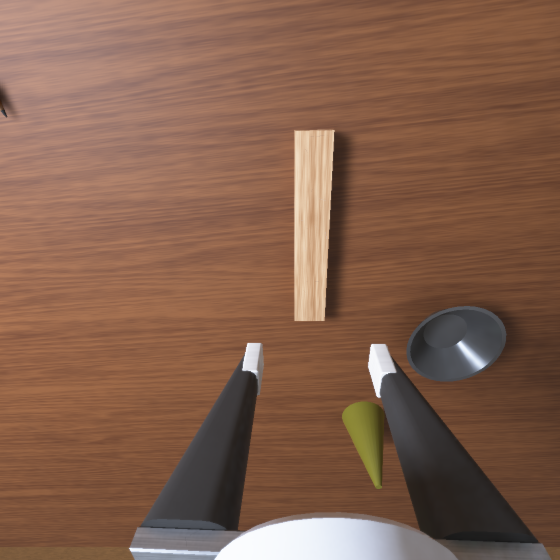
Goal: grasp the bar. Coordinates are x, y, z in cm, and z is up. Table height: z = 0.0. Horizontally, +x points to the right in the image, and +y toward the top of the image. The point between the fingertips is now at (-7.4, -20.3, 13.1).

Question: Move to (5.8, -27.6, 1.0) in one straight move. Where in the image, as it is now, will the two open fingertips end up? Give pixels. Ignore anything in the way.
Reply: (414, 333) and (474, 334)

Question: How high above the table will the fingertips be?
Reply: 1.0 cm

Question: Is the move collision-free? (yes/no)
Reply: no

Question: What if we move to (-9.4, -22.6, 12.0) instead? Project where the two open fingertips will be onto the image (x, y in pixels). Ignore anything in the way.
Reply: (233, 370) and (327, 371)

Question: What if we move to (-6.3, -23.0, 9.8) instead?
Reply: (286, 353) and (372, 354)

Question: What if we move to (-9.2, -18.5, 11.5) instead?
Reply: (233, 308) and (335, 308)

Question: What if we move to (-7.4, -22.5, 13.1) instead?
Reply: (264, 383) and (364, 385)
